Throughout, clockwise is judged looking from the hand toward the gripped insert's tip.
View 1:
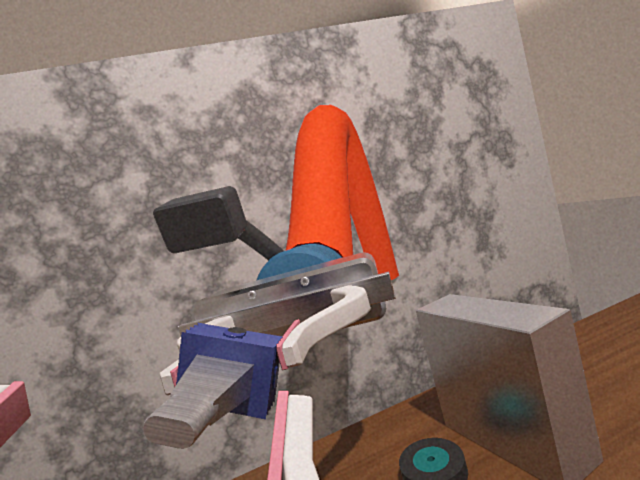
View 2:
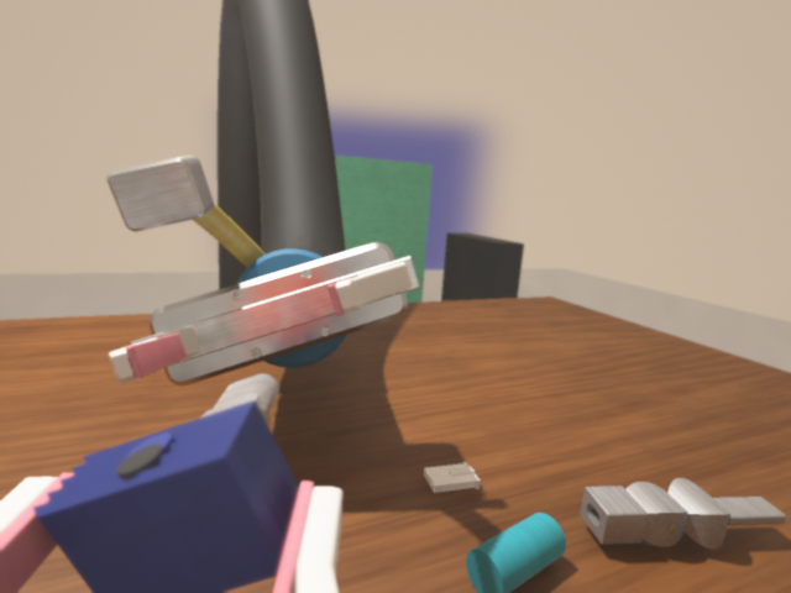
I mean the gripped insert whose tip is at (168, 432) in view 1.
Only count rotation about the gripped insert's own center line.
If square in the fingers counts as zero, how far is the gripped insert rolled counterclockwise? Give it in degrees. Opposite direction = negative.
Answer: 23
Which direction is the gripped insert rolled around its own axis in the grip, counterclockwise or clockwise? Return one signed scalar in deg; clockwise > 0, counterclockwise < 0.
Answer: -23
